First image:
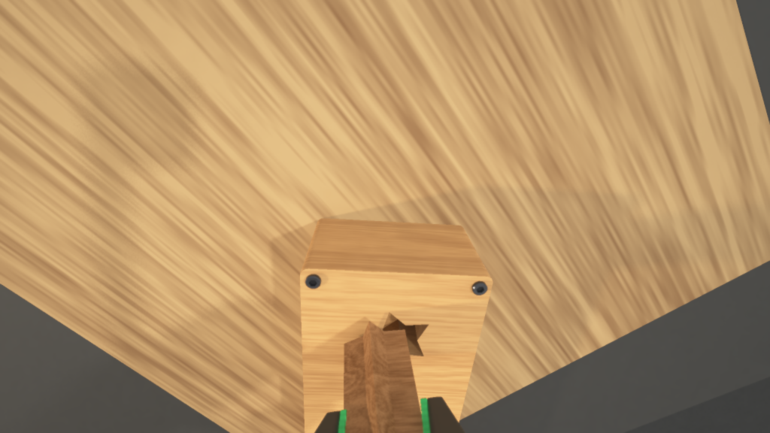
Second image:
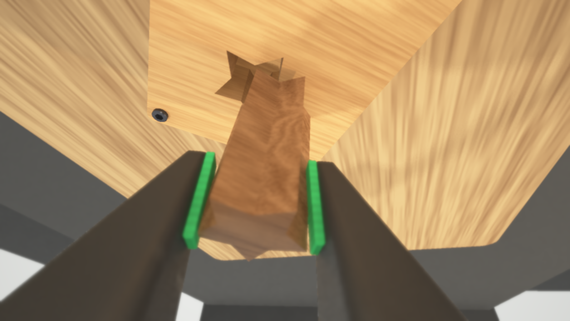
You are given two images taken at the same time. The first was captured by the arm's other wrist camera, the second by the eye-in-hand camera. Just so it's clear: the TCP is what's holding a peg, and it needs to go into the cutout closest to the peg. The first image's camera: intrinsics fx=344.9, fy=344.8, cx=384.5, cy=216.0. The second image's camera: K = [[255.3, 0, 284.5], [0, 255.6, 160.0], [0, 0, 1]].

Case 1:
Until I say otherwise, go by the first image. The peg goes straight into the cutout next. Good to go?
Not yet. Swing the peg's tail end 3.3° to the left and 4.8° nearer to the camera, pivoting on its tip. Move the peg 10 mm to the right and 1 mm further from the camera. Then slide it straight in.
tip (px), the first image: [376, 343]
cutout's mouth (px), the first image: [397, 339]
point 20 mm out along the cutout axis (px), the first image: [401, 376]
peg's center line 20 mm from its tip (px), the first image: [380, 384]
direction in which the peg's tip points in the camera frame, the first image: [-0.10, -0.48, 0.87]
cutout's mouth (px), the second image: [254, 87]
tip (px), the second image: [277, 100]
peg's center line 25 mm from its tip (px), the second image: [268, 143]
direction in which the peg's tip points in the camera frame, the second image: [0.09, -0.70, 0.71]
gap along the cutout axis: 3 mm
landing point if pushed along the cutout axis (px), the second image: [277, 96]
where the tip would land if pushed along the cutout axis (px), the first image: [376, 339]
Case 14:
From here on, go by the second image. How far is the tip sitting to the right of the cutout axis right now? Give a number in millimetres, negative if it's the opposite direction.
+9
